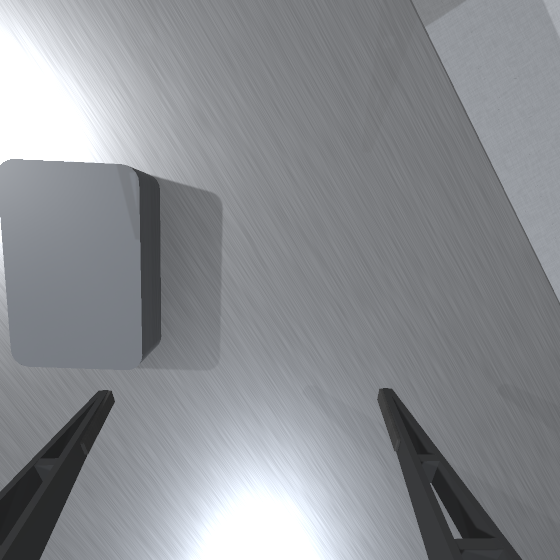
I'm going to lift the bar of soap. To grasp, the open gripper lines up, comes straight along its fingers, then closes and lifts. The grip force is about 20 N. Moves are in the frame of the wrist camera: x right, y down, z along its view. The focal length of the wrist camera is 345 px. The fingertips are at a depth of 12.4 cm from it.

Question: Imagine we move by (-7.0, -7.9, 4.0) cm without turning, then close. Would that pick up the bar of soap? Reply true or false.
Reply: true

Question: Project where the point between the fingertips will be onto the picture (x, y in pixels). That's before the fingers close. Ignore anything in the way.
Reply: (107, 200)

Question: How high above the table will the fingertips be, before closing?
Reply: 1.1 cm

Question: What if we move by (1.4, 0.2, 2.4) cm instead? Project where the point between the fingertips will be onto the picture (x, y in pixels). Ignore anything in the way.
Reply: (285, 380)

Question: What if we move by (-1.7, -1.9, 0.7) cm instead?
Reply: (203, 340)

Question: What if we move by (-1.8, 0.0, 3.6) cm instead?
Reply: (214, 369)

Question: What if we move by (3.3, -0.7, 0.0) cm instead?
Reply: (339, 374)

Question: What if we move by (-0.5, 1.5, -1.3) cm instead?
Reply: (225, 454)

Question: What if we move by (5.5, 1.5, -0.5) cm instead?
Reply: (404, 442)

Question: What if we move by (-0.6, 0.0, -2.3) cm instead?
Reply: (218, 421)
